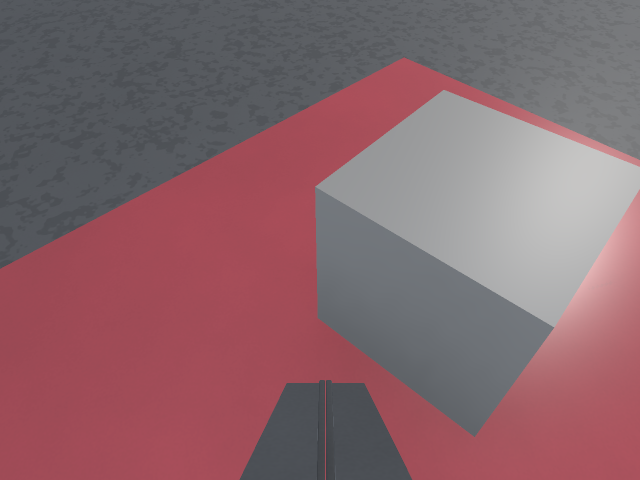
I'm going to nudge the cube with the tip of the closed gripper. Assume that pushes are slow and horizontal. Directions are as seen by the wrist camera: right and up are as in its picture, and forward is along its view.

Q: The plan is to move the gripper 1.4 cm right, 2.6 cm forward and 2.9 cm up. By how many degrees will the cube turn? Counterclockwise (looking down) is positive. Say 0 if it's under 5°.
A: -20

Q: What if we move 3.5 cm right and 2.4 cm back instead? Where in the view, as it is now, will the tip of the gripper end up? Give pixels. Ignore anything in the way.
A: [541, 475]

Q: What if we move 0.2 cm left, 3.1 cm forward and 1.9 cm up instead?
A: [318, 307]
